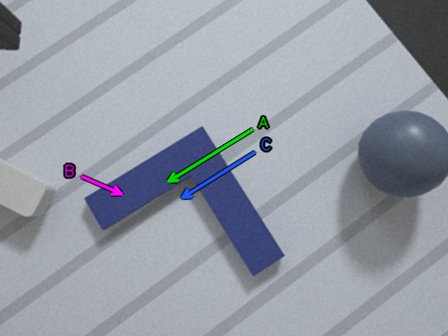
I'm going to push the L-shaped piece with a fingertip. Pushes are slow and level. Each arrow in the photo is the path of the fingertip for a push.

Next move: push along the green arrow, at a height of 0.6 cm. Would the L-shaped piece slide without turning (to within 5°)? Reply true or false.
false
